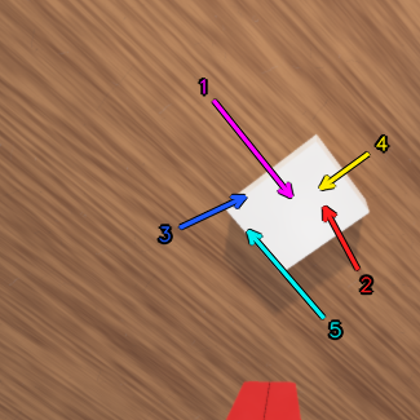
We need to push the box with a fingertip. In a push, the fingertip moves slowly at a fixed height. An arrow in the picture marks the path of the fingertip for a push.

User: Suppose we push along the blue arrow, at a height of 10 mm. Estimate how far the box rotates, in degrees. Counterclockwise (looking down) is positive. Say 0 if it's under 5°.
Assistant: -11
